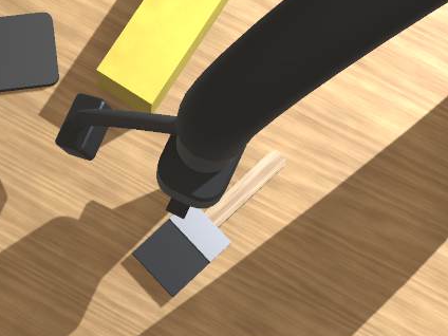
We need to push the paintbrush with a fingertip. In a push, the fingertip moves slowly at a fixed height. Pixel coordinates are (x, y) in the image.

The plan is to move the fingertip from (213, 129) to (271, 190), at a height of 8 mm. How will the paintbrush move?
It slides, and turns clockwise by about 20° (seen from above).
